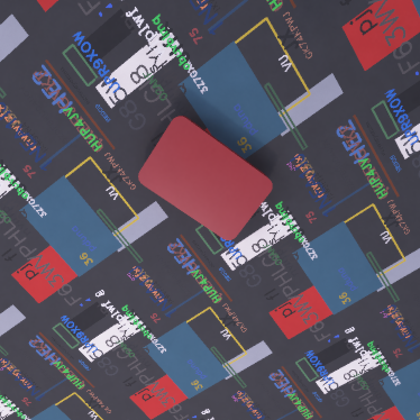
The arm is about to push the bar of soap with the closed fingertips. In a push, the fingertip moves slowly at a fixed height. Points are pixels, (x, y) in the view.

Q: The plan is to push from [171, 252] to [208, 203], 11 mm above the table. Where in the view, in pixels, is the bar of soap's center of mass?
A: [205, 178]

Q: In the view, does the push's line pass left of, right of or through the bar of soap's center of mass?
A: Right of it

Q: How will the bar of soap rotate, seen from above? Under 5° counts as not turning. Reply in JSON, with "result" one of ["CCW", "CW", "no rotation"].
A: {"result": "CCW"}
